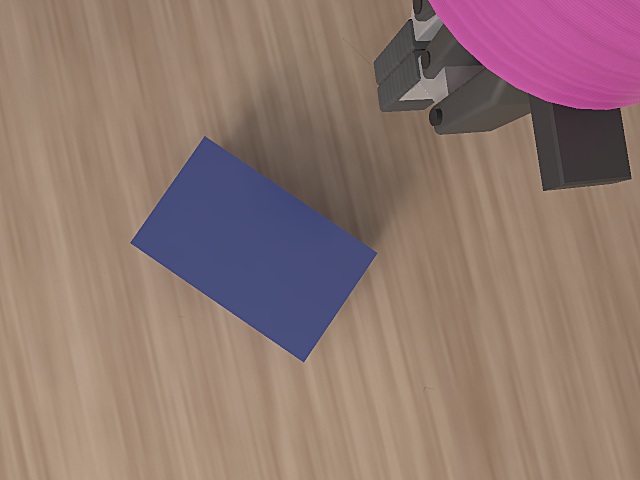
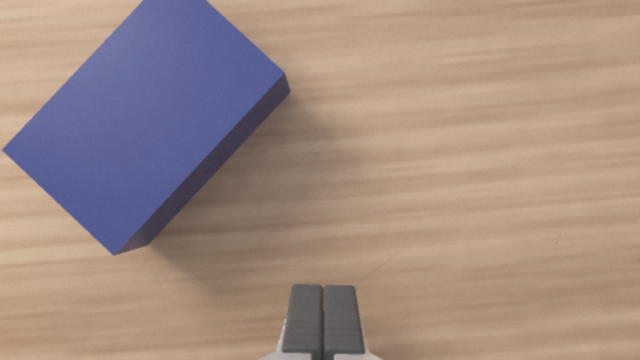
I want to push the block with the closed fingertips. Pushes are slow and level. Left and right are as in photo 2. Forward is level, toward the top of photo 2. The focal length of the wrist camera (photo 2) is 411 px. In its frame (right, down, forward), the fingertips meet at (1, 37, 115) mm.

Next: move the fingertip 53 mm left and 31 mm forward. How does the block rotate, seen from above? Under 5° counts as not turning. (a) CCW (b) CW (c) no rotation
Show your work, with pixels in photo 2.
The push goes from (322, 311) to (135, 198).
In photo 2, it goes mostly left.
The center of mass is at (159, 118).
The push's line passes below the center of mass.
Pushing left, below the center of mass, turns it clockwise.
Answer: b

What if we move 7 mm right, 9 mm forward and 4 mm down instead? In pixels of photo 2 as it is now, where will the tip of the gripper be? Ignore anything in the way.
(345, 276)

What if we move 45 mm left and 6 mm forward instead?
(163, 288)

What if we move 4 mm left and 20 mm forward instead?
(308, 239)
